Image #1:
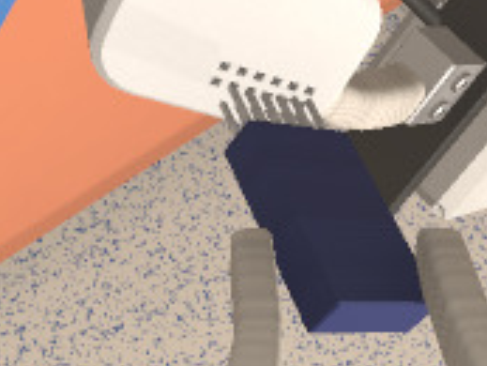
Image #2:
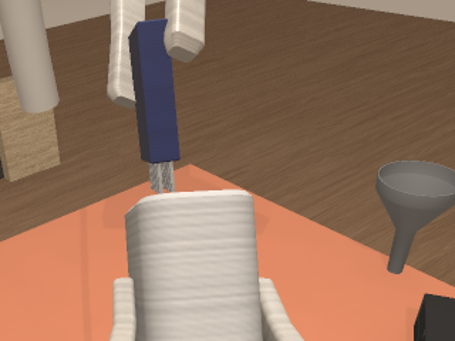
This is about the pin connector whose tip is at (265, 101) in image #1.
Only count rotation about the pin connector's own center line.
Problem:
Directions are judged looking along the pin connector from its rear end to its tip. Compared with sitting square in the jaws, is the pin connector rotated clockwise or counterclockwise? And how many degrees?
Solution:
clockwise, 31°

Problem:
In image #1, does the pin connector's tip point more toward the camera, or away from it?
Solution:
away

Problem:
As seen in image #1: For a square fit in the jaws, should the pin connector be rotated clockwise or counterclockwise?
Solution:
counterclockwise

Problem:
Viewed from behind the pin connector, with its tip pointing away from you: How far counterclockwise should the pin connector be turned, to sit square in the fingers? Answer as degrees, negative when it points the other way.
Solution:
+31
